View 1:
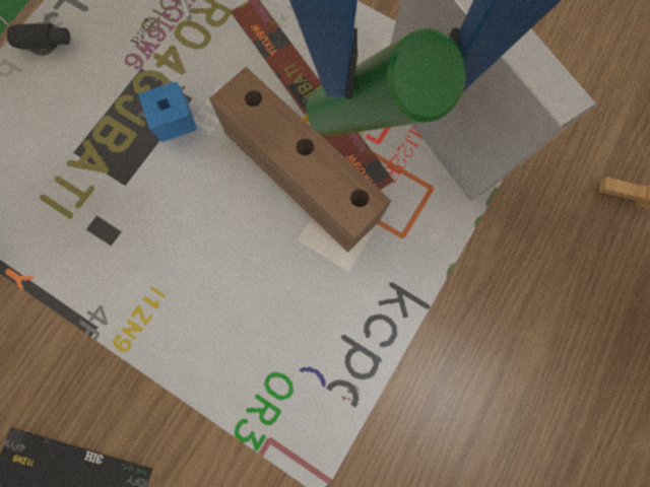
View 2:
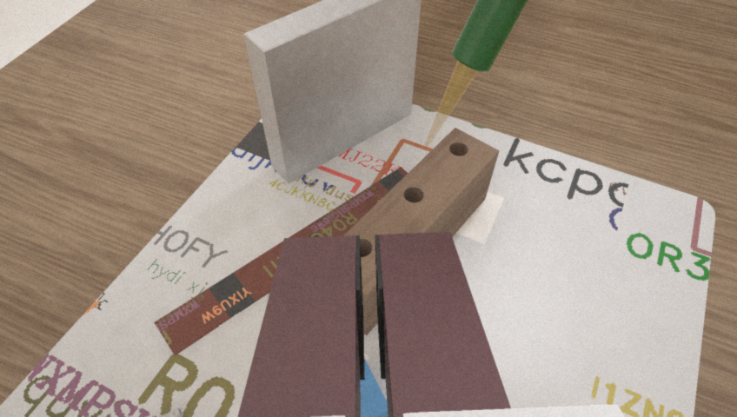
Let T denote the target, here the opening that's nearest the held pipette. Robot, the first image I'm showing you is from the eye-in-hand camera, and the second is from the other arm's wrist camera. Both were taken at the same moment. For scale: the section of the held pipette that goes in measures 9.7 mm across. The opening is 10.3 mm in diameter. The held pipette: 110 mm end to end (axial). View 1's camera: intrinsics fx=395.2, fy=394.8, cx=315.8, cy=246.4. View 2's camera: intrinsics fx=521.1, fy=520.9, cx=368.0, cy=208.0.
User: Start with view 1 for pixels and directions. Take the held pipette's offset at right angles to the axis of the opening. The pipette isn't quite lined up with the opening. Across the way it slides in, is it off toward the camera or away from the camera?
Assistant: toward
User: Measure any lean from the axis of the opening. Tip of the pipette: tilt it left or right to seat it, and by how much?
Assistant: Right by 13°
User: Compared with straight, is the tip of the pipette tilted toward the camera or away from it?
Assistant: The tip is tilted 26° away from the camera.
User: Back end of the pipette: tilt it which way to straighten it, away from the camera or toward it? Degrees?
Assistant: Away from the camera, 26°
